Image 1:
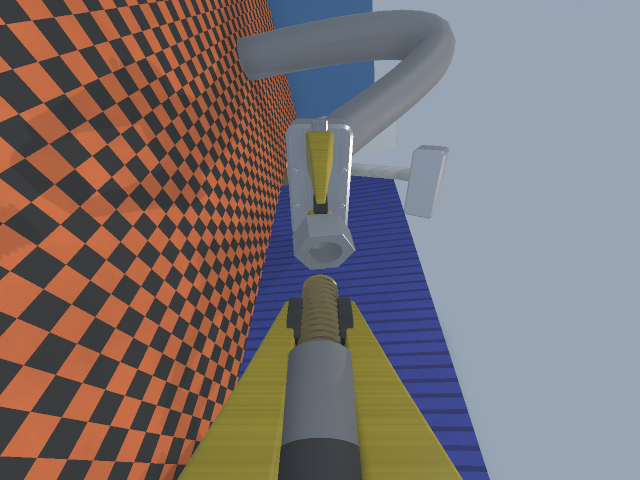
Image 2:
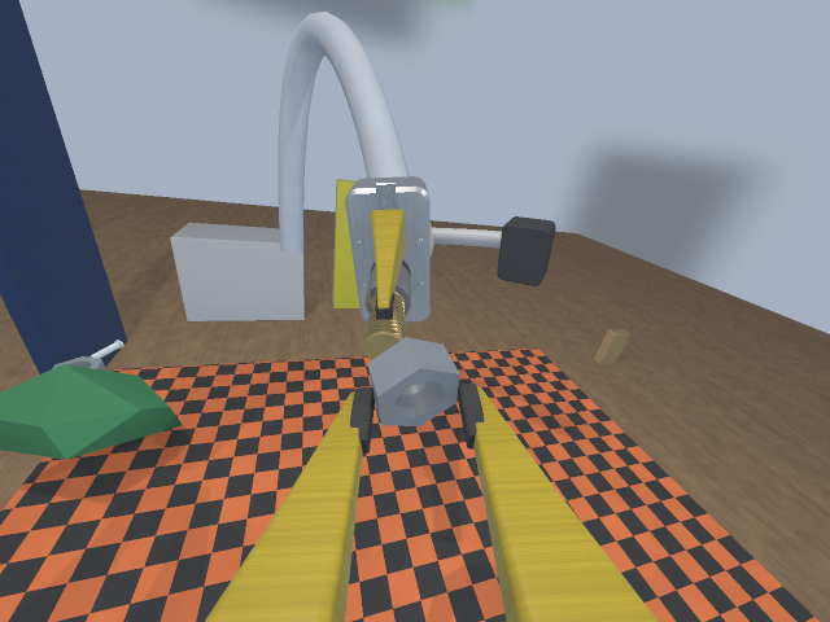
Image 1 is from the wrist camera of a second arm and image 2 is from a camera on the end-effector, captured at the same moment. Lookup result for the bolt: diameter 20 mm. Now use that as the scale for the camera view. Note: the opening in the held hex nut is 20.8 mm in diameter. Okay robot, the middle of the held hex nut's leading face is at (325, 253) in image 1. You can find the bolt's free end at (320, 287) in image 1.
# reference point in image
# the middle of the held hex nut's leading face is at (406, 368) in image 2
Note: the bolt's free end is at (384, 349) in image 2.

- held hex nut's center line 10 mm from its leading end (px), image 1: (323, 240)
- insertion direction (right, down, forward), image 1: [0.00, 0.54, -0.84]
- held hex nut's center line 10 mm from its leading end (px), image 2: (414, 386)
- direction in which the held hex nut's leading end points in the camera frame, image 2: [-0.32, -0.60, 0.74]
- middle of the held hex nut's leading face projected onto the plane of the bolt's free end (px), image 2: (406, 343)
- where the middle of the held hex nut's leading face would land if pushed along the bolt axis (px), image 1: (325, 272)
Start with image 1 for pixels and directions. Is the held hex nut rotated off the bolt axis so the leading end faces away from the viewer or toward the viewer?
away
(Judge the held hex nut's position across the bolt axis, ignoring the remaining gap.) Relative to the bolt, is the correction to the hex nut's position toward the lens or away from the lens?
Away from the lens
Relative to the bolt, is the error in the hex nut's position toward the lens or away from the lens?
Toward the lens
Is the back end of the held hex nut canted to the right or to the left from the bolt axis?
left
